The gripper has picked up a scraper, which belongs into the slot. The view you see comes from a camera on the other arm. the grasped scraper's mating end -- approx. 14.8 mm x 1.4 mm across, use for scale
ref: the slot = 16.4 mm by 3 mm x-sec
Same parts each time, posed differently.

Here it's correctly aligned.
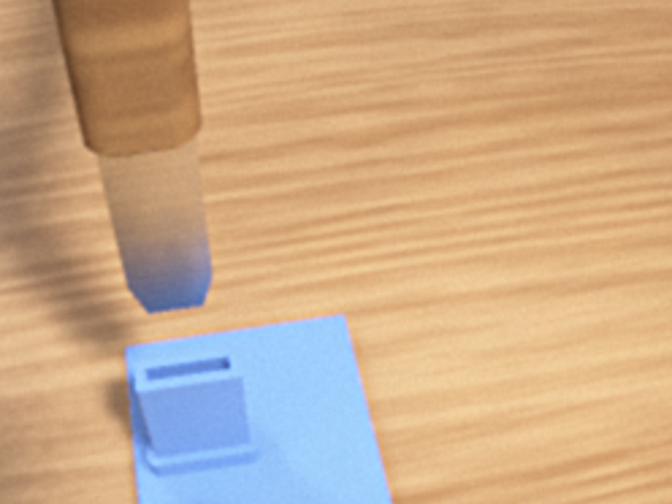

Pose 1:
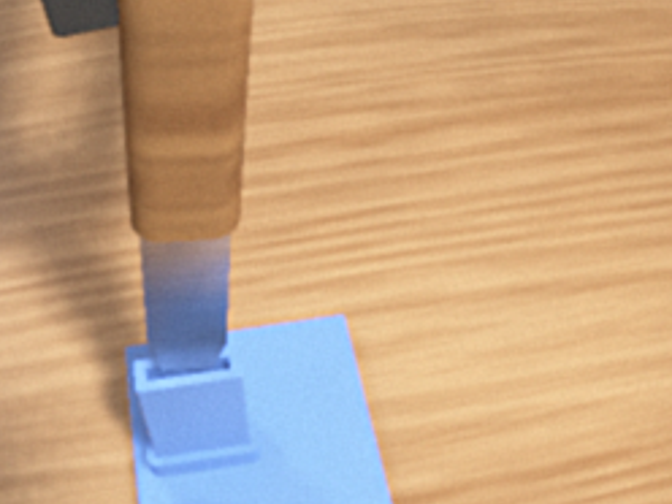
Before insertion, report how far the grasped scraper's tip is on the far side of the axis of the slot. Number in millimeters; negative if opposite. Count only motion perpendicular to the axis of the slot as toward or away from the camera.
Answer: 0
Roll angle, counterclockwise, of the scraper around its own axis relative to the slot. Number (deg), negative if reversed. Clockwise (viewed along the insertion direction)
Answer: -2
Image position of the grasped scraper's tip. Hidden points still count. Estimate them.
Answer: (187, 367)

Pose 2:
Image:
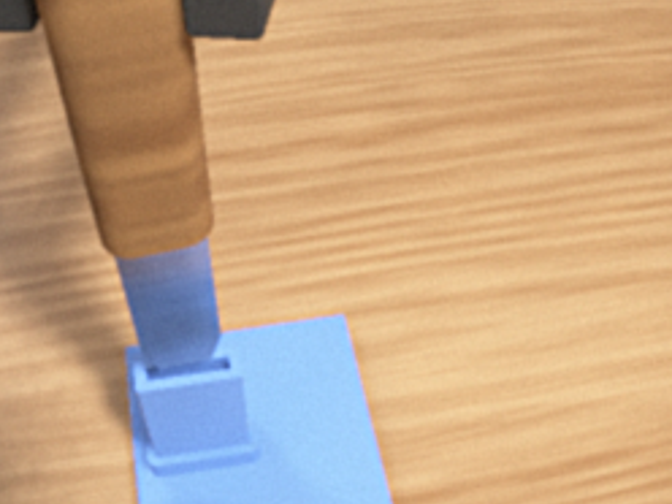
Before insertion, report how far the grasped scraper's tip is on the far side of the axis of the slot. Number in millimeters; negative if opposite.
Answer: -2
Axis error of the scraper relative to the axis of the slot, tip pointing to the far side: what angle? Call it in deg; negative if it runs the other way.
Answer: 5
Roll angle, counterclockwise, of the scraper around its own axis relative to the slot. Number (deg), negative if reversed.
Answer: 4
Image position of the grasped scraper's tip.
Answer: (185, 362)

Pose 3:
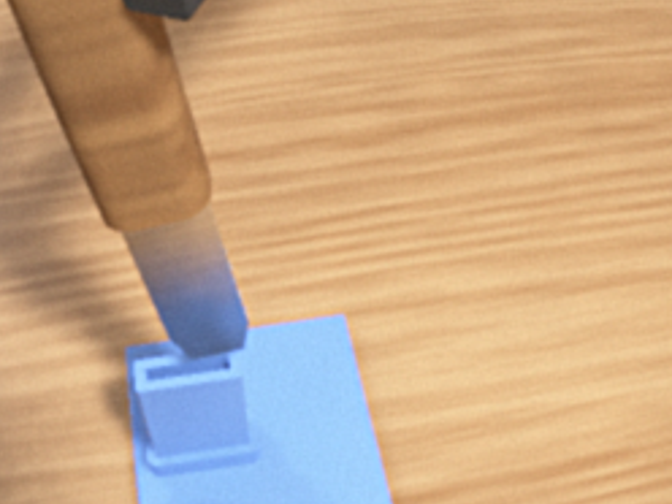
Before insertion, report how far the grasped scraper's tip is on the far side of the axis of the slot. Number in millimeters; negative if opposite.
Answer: -2
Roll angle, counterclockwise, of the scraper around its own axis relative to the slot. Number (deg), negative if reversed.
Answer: -2
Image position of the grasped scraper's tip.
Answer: (218, 353)

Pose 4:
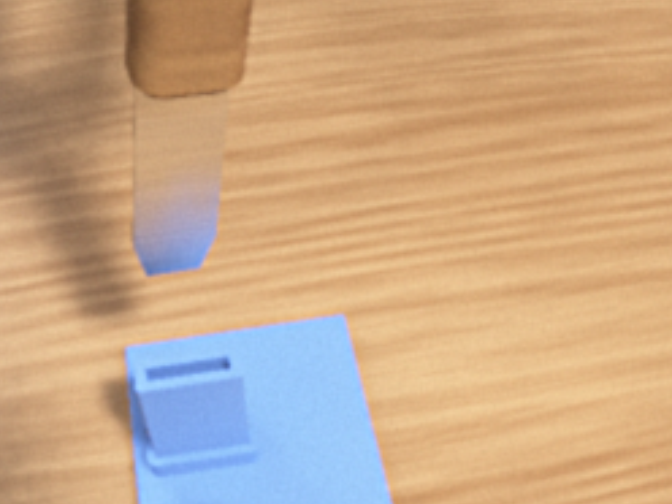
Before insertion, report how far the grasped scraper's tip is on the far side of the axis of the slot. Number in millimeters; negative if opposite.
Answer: 7
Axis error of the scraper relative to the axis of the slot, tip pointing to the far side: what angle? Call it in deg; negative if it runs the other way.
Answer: -3
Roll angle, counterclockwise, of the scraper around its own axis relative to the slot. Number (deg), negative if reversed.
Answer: 9
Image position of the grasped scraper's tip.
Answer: (172, 271)
